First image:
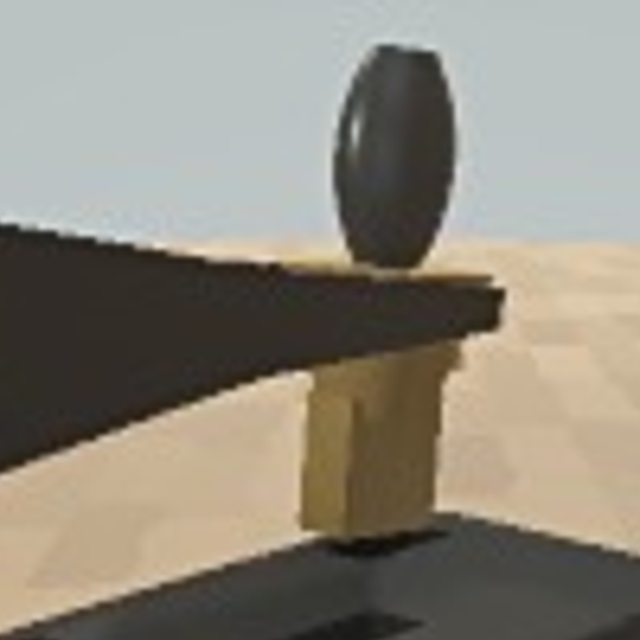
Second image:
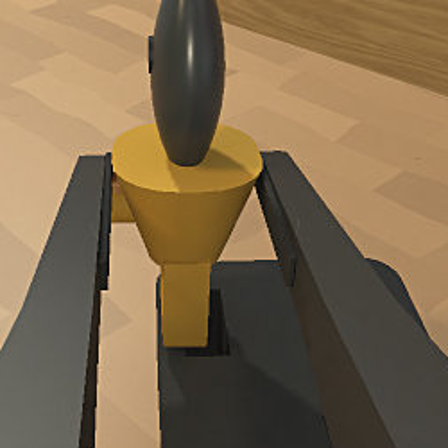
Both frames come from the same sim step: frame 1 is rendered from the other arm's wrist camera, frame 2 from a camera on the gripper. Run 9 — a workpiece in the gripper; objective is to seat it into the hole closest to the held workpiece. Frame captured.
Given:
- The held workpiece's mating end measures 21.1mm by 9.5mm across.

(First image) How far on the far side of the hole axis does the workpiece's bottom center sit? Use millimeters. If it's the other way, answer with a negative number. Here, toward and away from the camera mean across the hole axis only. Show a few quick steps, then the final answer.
The first image: bottom at (366, 528), hole at (388, 541)
The second image: bottom at (182, 317), hole at (203, 321)
Let g be the gap along the axis, d the offset away from the first image's camera, and s the offset to the right in the first image
s ≈ -3.5 mm
In the first image it looks 2.1 mm out along the axis: 0.96 g + 0.27 d = 2.1
In the second image it looks -4.9 mm across the axis (right is positive): -0.75 d + 0.66 s = -4.9
Solving: g = 1.2 mm, d = 3.5 mm
Answer: 3.5
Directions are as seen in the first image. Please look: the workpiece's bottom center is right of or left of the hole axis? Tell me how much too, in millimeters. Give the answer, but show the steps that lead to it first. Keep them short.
Bottom at (366, 528), hole at (388, 541)
Gap along the axis ≈ 1.2 mm
Pushed straight in, it lands at (366, 535)
Its miss has a component of 22.4 px left
Scale that way ≈ 6.33 px/mm
Offset = 22.4 / 6.33 = 3.5 mm
Answer: left, 3.5 mm
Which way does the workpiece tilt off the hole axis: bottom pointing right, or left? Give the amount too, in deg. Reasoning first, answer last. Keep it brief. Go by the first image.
Bottom at (366, 528)
50 mm back along its center line: (391, 213)
If it were straight, that would be at (365, 213)
The difference has a component of 26.1 px right
At about 6.56 px/mm, that's 26.1 / 6.56 = 4.0 mm
Its top leans asin(4.0 / 50) = 5° that way, so its bottom points left
Answer: left, 5°
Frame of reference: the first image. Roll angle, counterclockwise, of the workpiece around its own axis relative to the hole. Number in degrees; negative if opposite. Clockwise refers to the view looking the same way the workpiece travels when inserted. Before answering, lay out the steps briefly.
Across its bottom, its midline runs from (345, 523) to (387, 534)
Matched to the hole, that would run from (345, 523) to (387, 534)
So it's rolled about 0°
Answer: 0
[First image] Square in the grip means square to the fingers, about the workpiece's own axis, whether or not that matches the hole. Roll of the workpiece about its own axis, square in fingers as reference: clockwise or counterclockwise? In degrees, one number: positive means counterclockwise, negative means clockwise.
0
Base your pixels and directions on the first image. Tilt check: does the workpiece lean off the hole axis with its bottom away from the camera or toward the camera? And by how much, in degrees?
toward, 4°
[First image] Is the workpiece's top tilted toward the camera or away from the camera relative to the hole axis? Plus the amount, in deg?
away, 4°
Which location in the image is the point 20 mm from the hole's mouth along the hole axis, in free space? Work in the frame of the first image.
(388, 417)
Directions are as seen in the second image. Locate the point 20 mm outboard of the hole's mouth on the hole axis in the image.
(205, 253)
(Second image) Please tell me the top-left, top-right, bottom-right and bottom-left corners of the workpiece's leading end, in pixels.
(161, 291), (198, 290), (205, 346), (164, 346)
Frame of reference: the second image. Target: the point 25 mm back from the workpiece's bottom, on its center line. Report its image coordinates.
(184, 224)
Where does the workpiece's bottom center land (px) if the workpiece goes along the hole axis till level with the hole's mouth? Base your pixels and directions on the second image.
(182, 321)
